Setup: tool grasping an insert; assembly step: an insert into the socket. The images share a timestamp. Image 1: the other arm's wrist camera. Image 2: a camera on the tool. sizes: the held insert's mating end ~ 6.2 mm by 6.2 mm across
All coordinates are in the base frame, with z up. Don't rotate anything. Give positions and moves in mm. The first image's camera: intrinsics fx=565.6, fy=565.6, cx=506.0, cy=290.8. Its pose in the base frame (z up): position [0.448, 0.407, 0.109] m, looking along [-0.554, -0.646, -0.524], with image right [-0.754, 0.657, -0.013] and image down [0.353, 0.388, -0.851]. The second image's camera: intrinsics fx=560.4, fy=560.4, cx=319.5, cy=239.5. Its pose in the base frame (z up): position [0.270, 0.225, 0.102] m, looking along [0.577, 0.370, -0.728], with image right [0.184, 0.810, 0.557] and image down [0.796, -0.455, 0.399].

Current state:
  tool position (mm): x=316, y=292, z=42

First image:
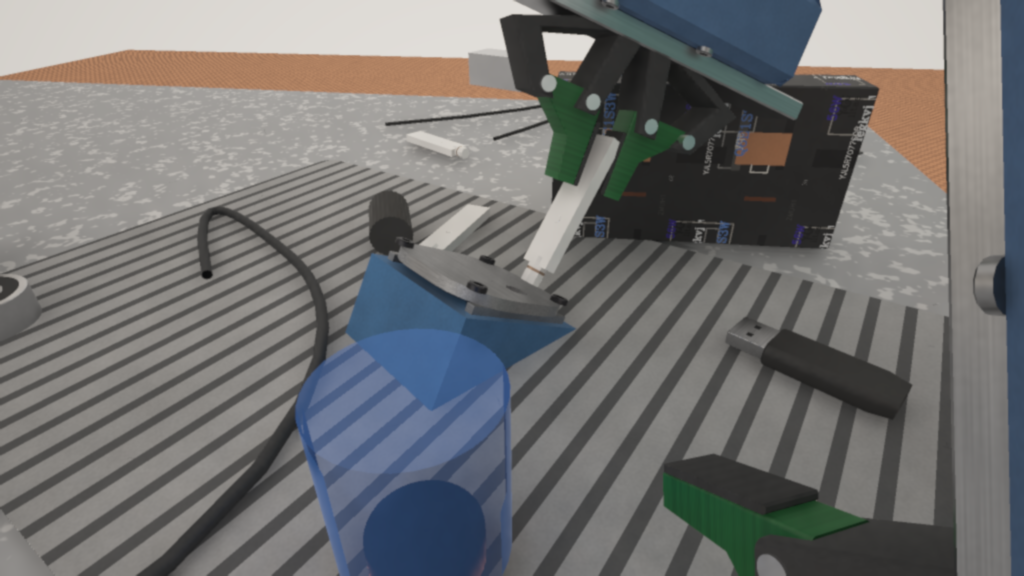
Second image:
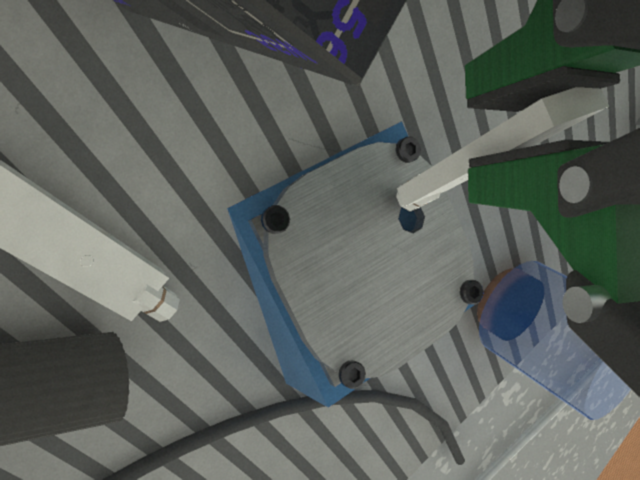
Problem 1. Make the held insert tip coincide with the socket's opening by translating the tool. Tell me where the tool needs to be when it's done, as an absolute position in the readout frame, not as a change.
x=322, y=292, z=42
